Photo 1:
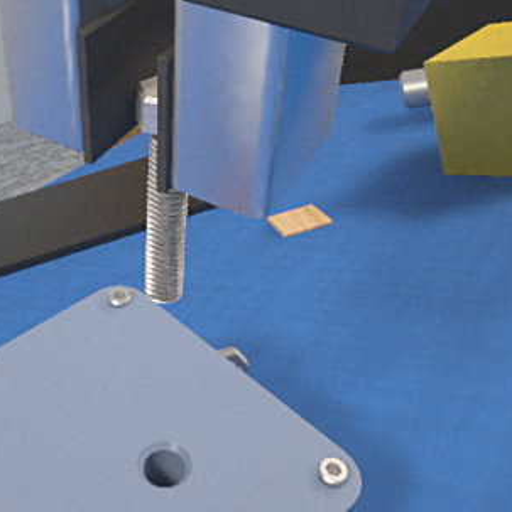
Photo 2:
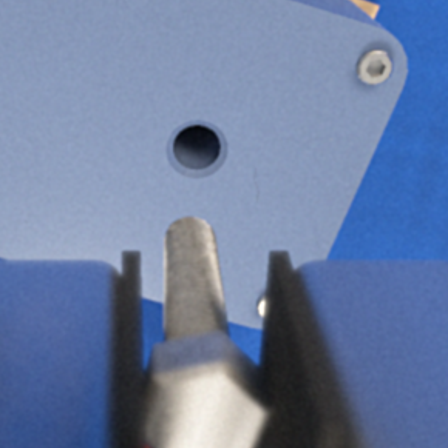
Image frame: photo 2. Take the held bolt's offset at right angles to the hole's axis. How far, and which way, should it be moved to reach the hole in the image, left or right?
2.0 mm right
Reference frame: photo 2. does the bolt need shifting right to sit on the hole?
yes
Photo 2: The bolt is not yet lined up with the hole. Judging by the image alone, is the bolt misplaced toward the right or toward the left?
Toward the left
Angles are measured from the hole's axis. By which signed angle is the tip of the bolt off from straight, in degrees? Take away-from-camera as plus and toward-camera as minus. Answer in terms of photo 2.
+2°
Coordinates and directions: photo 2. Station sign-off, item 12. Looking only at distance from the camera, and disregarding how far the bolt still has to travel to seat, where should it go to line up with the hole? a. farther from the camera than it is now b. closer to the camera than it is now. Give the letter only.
a
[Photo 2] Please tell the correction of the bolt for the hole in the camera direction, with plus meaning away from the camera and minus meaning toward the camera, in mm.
+2.5 mm
